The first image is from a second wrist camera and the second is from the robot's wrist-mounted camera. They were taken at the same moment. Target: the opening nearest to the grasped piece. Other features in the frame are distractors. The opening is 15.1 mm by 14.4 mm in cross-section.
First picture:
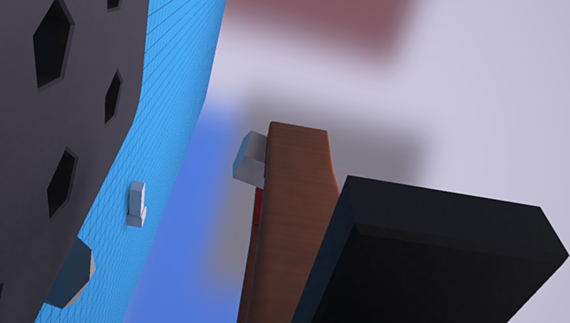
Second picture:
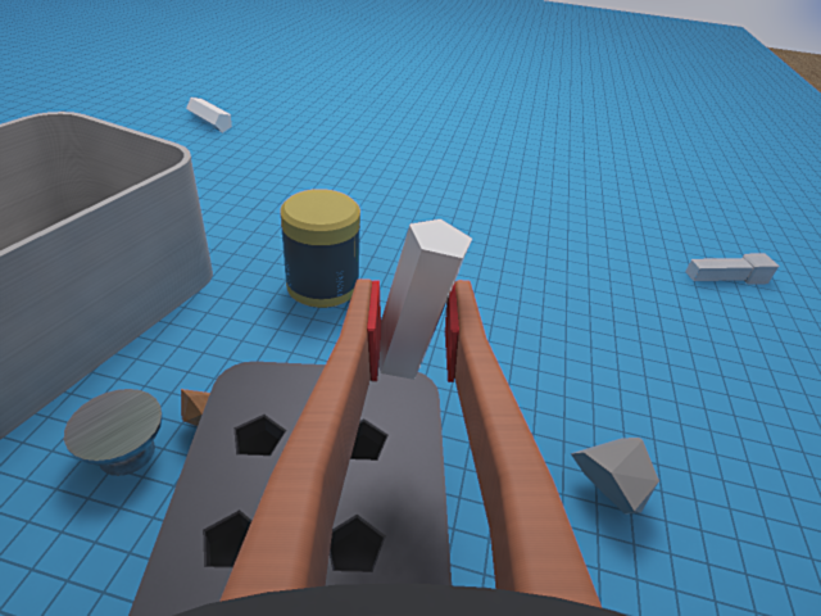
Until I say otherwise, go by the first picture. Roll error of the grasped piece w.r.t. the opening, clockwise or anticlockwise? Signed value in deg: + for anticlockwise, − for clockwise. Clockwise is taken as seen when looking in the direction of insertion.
-1

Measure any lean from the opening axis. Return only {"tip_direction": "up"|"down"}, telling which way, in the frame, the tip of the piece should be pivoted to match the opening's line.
{"tip_direction": "down"}

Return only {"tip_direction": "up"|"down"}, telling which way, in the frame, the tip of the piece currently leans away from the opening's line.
{"tip_direction": "up"}

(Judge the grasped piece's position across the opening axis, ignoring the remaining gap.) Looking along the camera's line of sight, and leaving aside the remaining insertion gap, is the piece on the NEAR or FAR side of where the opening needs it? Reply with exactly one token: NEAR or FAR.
FAR

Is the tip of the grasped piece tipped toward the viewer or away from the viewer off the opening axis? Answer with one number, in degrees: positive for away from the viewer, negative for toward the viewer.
-5

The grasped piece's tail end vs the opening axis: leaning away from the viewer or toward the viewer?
Away

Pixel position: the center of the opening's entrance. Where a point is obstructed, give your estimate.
(113, 98)

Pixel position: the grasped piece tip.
(240, 153)

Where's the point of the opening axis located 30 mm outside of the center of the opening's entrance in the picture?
(225, 125)

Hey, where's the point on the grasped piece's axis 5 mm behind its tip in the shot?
(256, 159)

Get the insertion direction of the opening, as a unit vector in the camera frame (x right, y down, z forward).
[-0.96, -0.22, -0.16]

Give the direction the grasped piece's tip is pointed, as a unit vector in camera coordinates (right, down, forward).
[-0.90, -0.36, -0.25]

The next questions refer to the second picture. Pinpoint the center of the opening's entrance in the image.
(362, 440)

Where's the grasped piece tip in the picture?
(398, 359)

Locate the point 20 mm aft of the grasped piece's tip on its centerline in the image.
(417, 304)

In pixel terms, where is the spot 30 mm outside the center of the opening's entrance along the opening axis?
(364, 374)

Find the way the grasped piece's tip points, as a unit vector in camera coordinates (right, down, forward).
[-0.25, 0.74, 0.63]

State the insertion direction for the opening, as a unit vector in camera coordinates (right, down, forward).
[-0.08, 0.77, 0.63]

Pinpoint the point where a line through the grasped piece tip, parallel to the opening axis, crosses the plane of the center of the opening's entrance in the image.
(390, 440)

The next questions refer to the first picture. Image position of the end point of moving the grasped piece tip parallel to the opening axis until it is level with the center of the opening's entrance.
(113, 123)

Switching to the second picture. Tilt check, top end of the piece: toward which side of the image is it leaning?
Right
